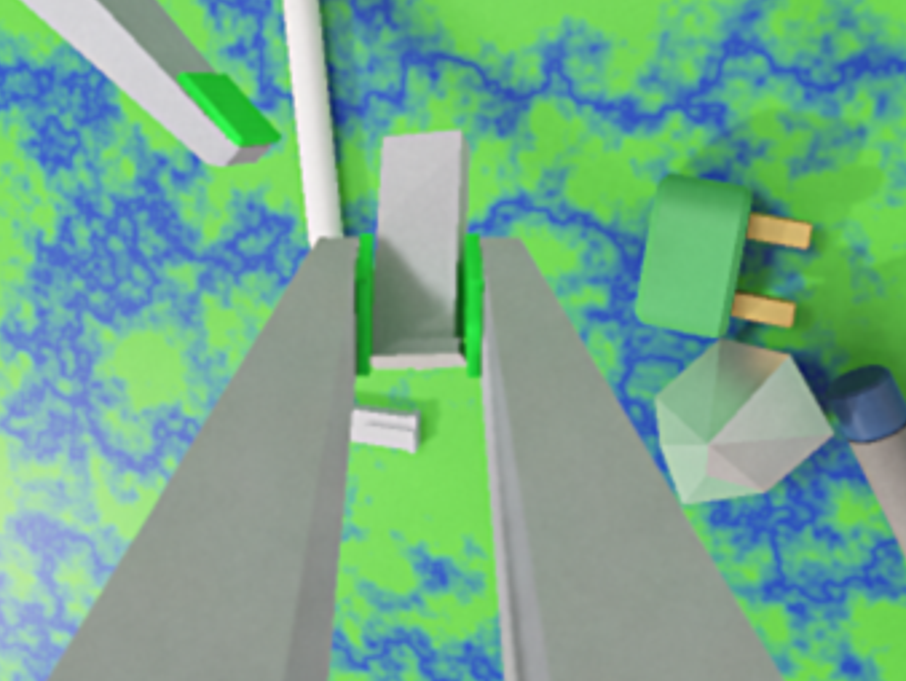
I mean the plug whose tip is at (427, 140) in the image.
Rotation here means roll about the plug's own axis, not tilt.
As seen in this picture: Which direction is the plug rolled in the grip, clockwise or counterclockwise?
counterclockwise
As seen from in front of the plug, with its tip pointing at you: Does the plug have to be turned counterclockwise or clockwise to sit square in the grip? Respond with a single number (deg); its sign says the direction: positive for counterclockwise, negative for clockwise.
17
